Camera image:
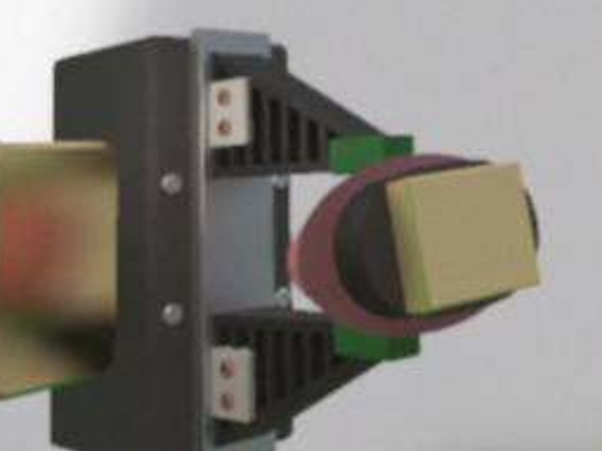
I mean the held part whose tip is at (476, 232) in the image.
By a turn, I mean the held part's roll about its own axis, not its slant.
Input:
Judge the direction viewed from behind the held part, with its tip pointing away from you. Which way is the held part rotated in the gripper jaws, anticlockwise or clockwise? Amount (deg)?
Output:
clockwise, 6°
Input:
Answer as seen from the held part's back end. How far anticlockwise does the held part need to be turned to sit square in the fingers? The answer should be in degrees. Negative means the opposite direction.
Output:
6
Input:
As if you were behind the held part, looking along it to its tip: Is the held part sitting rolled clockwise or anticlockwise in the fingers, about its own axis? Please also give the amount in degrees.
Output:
clockwise, 6°
